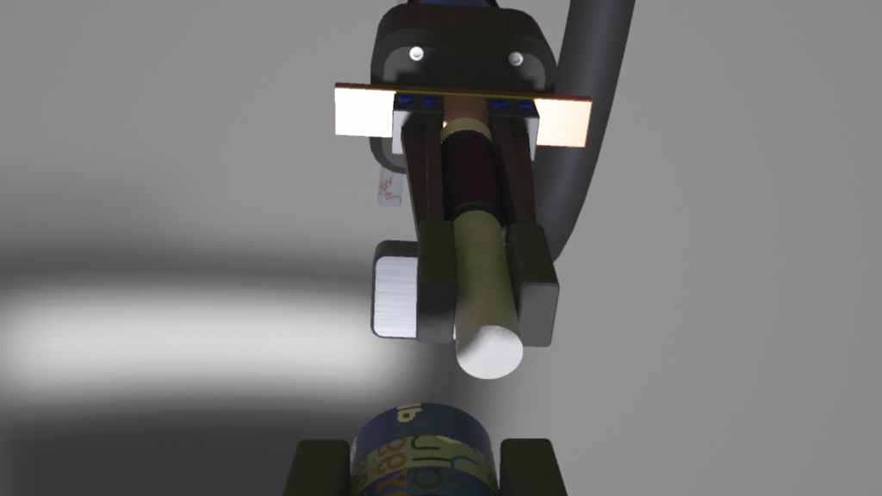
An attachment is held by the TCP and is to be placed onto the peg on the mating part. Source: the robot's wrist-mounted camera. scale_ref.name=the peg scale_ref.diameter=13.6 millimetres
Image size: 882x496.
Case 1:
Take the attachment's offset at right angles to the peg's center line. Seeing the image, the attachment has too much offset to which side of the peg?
The left

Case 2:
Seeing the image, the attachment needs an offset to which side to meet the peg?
The right

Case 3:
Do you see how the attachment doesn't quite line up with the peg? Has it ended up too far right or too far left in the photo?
It's ended up too far left.

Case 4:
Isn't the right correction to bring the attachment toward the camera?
No

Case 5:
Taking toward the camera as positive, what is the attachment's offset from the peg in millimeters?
1.3 mm

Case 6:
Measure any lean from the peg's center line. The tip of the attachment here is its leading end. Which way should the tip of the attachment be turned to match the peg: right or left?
Right

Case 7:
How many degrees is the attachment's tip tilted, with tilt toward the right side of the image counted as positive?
-2°

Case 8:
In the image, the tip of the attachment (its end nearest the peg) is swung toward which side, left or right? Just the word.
left

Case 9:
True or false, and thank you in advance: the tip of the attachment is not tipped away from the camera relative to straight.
True

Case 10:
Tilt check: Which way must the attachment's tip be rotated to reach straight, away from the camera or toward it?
The tip must be rotated 2° away from the camera.
